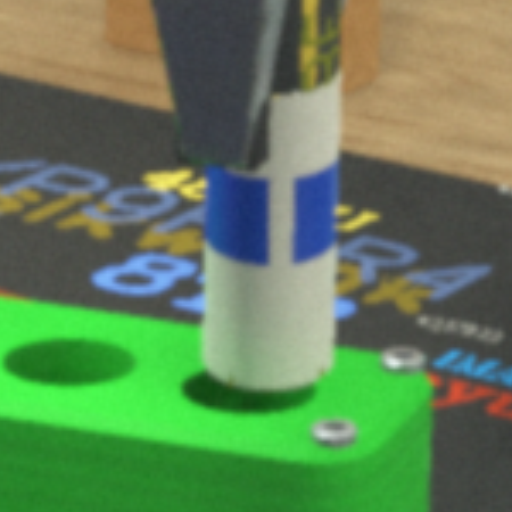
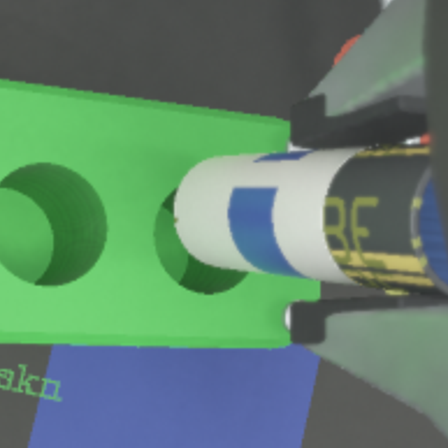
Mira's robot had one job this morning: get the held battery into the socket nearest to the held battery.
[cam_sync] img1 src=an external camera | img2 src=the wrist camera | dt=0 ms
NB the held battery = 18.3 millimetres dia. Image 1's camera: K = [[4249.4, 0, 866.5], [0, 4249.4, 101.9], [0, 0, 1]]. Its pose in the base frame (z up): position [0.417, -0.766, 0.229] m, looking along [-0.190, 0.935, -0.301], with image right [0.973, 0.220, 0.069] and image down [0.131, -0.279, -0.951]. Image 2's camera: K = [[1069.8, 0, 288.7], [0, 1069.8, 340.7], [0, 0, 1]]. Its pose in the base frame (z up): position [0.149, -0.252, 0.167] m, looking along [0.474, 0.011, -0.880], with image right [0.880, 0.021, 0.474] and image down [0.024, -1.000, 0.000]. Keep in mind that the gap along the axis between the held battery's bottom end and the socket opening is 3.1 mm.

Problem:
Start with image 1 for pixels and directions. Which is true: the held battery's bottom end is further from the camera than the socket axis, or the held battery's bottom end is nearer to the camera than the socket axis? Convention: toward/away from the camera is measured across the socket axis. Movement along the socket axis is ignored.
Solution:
Further
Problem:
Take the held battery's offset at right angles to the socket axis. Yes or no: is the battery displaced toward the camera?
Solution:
No
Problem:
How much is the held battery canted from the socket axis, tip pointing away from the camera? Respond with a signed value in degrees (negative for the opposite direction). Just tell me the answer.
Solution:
+7.0
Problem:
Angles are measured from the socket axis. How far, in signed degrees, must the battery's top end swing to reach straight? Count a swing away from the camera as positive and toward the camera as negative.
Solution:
+7.0°
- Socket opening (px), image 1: (248, 389)
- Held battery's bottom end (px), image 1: (268, 361)
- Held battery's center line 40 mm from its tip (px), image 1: (273, 106)
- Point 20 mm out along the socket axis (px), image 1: (252, 256)
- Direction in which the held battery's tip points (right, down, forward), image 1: [-0.08, 0.91, 0.41]
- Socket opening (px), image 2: (207, 236)
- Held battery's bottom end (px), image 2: (223, 212)
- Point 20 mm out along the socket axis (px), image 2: (261, 225)
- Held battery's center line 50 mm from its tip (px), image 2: (400, 218)
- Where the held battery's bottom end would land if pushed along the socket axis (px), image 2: (215, 214)
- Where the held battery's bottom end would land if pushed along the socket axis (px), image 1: (267, 381)
